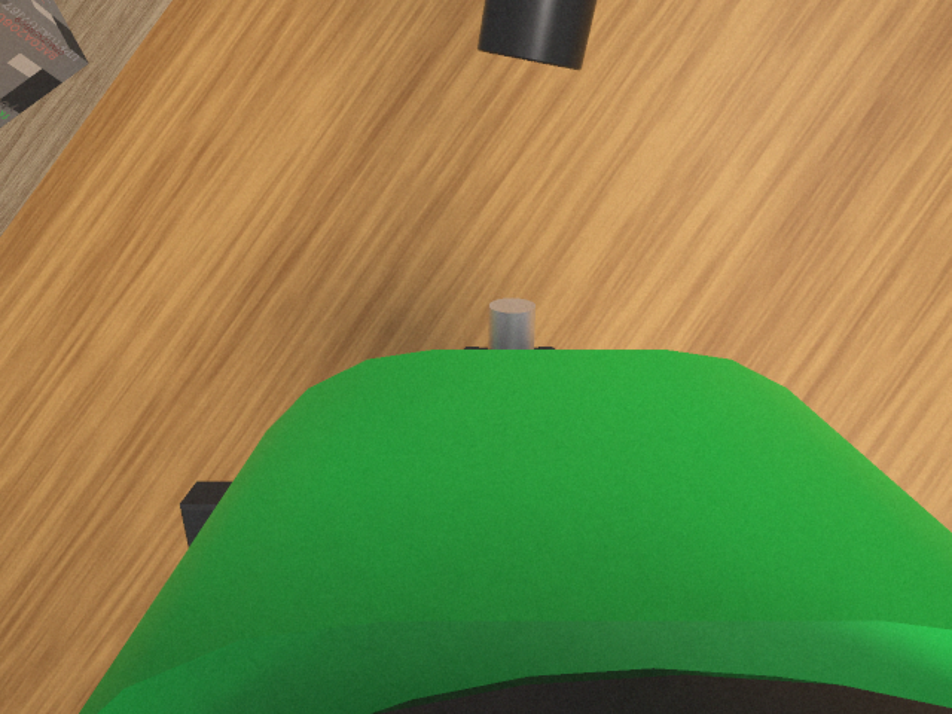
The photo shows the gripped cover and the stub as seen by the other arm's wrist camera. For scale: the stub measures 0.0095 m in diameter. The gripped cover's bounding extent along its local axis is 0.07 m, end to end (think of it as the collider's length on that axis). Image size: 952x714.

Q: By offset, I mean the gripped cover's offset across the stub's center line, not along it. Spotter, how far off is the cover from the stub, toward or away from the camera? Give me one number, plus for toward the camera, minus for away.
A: -5 mm

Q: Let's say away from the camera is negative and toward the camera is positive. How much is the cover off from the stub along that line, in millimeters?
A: -5 mm

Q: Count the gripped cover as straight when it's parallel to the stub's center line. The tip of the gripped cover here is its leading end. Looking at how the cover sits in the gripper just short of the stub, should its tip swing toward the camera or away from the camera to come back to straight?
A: Its tip should swing 2° toward the camera.

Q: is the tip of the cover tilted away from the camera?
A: yes

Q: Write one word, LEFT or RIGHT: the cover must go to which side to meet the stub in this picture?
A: LEFT

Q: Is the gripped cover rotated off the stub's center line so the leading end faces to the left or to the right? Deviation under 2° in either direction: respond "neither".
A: left

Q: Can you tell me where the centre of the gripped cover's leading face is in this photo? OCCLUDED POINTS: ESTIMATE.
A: x=529, y=60

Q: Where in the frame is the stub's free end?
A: x=512, y=305

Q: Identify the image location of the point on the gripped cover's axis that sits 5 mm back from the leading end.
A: x=534, y=30

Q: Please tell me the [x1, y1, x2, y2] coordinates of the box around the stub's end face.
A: [489, 298, 535, 313]

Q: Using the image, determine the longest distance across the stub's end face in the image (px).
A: 47 px

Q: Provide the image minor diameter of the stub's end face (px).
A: 15 px

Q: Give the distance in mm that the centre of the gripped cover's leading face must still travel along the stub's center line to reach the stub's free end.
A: 45 mm

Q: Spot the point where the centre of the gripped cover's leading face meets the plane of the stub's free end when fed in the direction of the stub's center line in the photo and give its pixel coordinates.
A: x=523, y=298

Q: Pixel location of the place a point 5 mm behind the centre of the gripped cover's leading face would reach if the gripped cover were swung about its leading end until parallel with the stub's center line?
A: x=529, y=29

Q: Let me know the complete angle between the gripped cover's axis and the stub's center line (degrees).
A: 11°
